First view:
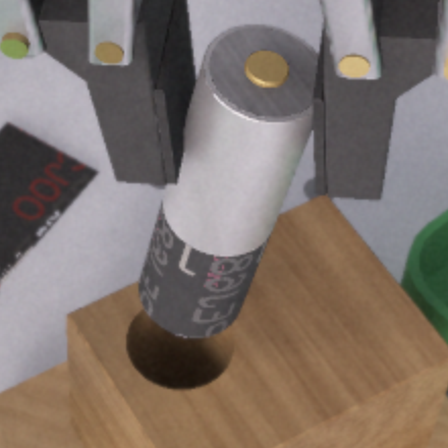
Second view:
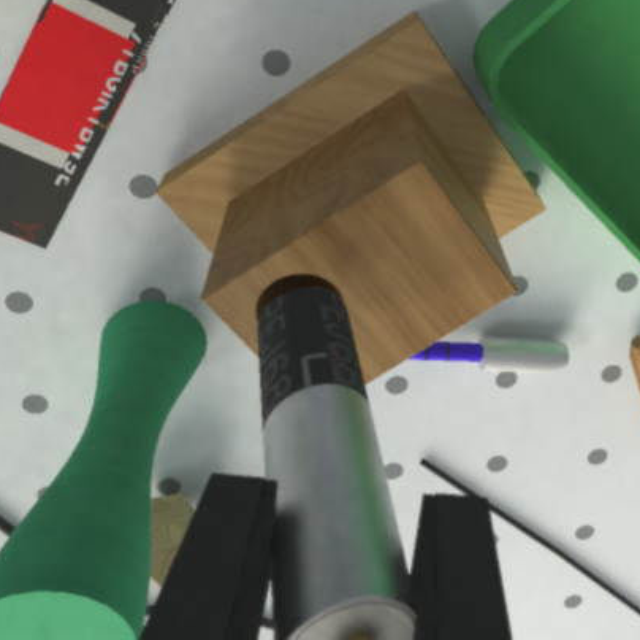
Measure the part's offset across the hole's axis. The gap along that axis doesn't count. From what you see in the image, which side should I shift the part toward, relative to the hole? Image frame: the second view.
The left
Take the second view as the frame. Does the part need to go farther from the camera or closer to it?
Farther from the camera, by 5.0 mm.
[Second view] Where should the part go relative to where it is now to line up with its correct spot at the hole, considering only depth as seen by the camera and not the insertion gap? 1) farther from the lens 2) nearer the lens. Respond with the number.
1
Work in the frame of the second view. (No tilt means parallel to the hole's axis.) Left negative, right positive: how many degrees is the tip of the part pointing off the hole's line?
-8°
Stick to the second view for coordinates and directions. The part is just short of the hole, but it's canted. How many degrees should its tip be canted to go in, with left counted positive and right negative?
-8°
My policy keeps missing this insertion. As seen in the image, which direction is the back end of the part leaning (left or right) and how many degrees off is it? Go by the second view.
Right, 8 degrees
